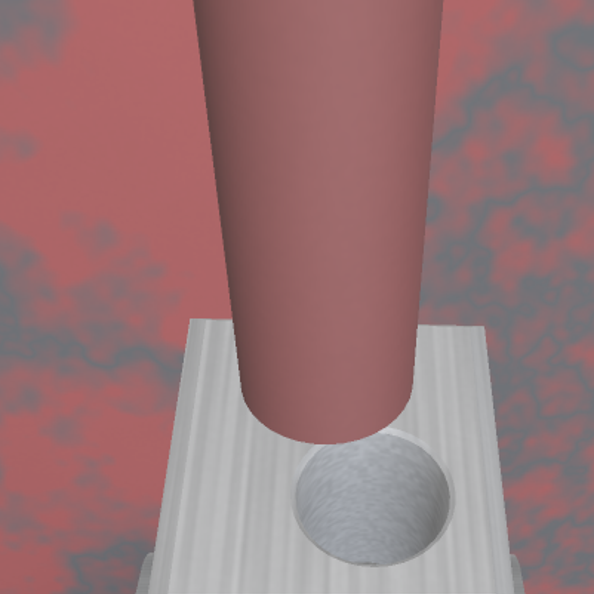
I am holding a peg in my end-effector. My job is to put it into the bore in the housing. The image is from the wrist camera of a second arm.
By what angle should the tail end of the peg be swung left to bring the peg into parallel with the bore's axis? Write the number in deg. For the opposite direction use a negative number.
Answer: -1
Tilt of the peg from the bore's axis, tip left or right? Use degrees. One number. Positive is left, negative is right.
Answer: -1
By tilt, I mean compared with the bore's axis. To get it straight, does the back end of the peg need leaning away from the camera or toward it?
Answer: Toward the camera
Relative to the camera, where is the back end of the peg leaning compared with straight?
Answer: Away from the camera
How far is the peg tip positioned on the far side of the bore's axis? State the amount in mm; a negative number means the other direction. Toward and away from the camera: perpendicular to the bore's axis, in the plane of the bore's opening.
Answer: 1.8
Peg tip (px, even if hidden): (328, 395)
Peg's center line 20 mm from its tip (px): (323, 190)
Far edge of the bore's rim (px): (375, 429)
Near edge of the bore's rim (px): (371, 562)
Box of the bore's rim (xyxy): [295, 430, 450, 561]
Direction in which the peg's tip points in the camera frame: [-0.06, 0.67, 0.74]
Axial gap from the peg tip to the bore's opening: 11.9 mm
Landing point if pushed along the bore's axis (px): (327, 473)
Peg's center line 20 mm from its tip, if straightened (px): (329, 206)
